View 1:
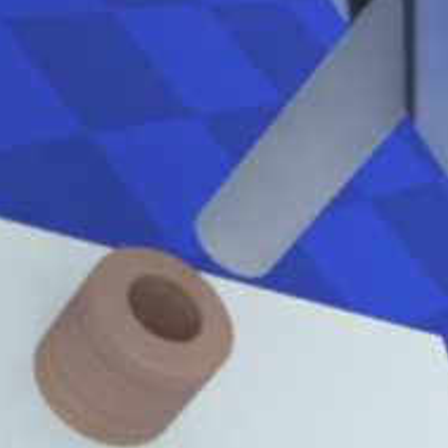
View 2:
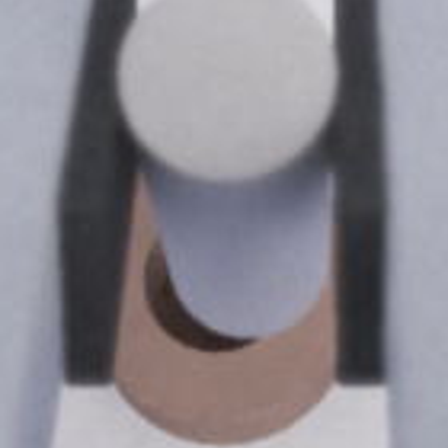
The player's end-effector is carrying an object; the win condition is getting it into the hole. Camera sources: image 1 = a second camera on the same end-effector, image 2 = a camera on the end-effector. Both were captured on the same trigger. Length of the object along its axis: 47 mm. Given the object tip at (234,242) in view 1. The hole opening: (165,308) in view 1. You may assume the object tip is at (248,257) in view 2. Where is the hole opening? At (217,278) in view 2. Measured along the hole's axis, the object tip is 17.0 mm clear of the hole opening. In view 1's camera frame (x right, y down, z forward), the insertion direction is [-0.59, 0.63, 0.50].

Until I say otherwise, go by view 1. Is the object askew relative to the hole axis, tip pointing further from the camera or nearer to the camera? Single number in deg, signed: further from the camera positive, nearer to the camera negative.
-1
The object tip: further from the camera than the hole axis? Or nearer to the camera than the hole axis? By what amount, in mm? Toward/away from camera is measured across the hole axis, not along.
2.8 mm nearer
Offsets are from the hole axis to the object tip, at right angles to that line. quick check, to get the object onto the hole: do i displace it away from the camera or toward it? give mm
away from the camera, 2.8 mm
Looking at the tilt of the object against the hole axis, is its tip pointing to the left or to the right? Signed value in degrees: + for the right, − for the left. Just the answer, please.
-1
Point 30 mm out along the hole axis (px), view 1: (291,153)
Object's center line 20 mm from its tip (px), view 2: (241,192)
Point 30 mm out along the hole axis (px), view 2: (200,196)
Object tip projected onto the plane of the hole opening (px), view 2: (254,298)
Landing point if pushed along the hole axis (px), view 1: (164,326)
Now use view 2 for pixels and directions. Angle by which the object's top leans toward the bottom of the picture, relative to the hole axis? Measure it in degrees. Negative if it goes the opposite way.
-1
